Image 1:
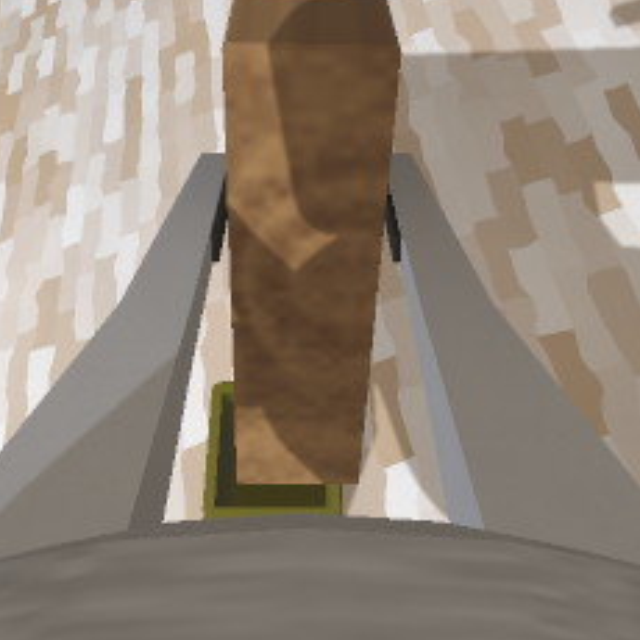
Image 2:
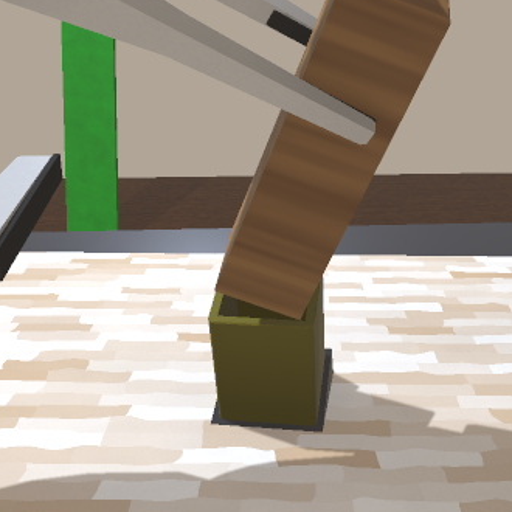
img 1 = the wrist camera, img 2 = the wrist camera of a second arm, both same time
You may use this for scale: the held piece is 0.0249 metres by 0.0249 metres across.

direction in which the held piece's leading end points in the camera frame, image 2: [-0.33, 0.77, 0.55]
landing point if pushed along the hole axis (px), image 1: (298, 446)
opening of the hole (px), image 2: (267, 288)
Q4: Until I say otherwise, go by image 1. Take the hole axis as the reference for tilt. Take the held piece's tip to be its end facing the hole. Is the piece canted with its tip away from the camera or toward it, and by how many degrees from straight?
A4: Tip toward the camera, 21.2°
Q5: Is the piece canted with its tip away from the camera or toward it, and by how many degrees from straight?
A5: Tip toward the camera, 21.2°
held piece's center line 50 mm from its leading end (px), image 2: (323, 142)
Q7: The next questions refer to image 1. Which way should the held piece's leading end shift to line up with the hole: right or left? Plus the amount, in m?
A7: left, 0.0057 m
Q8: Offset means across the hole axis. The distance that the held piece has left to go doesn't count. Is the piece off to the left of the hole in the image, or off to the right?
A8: It's off to the right.
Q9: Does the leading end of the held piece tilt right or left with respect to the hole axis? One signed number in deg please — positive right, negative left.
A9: -3.1
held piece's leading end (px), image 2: (263, 276)
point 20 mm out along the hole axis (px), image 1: (270, 420)
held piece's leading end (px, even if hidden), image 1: (298, 434)
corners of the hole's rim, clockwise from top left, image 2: (233, 258), (314, 262), (305, 320), (217, 315)
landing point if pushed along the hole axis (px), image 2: (265, 301)
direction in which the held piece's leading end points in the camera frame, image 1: [-0.03, 0.86, 0.52]
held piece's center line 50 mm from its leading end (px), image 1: (303, 258)
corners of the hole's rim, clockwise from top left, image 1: (222, 392), (327, 392), (329, 507), (214, 507)
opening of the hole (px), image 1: (273, 447)
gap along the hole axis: 0.0096 m
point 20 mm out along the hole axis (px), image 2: (264, 235)
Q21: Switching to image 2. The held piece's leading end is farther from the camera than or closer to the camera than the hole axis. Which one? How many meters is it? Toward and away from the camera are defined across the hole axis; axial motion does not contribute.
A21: closer, 0.0056 m
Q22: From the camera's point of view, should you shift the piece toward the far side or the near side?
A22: The far side
